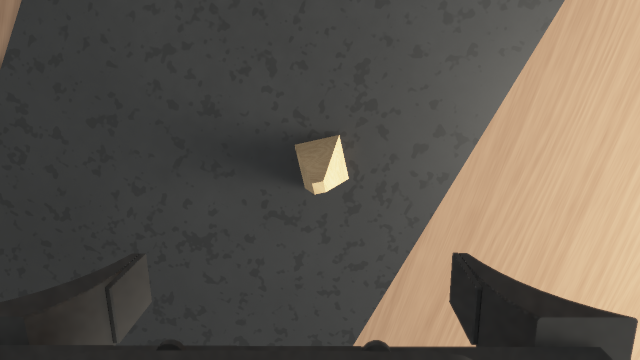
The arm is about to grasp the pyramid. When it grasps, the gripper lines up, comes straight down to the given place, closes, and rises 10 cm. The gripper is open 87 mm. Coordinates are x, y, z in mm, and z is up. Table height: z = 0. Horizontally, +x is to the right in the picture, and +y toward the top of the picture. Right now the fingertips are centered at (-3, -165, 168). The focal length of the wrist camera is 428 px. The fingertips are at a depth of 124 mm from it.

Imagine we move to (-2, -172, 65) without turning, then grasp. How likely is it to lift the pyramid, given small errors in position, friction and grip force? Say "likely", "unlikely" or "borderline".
borderline

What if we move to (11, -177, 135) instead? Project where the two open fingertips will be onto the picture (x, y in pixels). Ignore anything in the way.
(226, 265) and (460, 264)

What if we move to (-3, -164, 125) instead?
(195, 224) and (419, 223)
